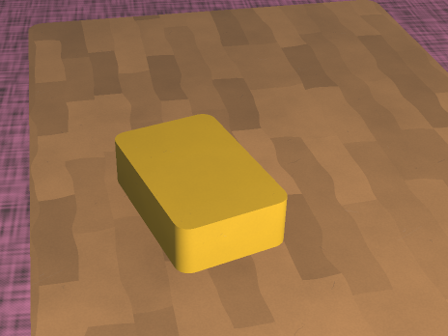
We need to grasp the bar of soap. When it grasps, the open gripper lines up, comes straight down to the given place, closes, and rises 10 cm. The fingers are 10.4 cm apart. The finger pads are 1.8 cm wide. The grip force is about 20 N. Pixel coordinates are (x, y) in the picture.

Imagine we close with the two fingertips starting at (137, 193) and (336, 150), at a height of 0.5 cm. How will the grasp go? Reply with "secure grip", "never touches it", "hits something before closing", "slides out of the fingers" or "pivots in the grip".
hits something before closing
